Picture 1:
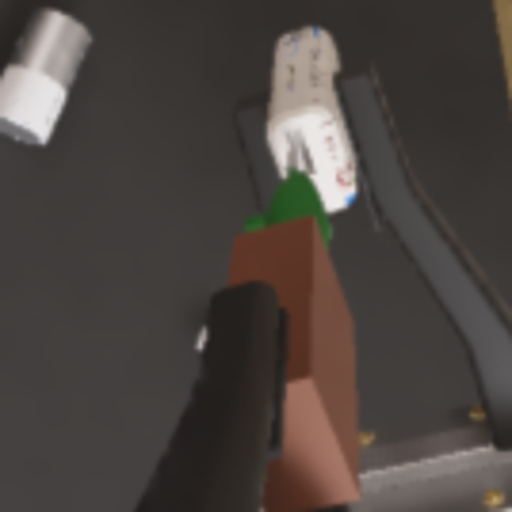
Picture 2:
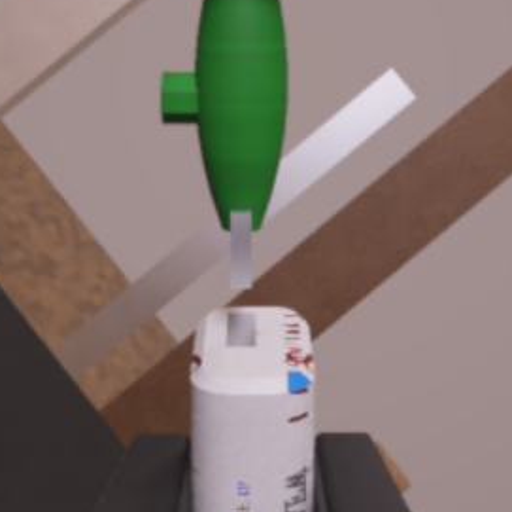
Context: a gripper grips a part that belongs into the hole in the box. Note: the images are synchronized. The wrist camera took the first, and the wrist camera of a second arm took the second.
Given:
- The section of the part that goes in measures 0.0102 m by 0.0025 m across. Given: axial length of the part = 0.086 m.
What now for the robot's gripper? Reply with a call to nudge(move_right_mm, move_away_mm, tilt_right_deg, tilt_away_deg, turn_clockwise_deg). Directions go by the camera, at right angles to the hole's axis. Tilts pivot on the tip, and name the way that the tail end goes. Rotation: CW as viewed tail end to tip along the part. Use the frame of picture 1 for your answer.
nudge(0.0, 0.0, 0, 0, 0)
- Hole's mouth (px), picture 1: (300,153)
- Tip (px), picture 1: (300,168)
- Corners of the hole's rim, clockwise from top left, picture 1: (284,132), (300,127), (317,173), (300,177)
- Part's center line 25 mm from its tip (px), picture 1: (297,229)
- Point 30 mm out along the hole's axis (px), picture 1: (297,223)
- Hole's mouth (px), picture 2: (241,329)
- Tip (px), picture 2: (241,275)
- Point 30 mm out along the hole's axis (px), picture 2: (241,95)
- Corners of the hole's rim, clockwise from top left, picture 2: (227,313), (255,313), (256,346), (225,346)
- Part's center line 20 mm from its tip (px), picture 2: (241,119)
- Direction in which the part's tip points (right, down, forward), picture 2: [-0.01, 0.99, 0.15]
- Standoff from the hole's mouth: 7.1 mm
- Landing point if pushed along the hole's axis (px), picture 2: (241,329)
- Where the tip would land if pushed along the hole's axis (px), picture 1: (300,153)
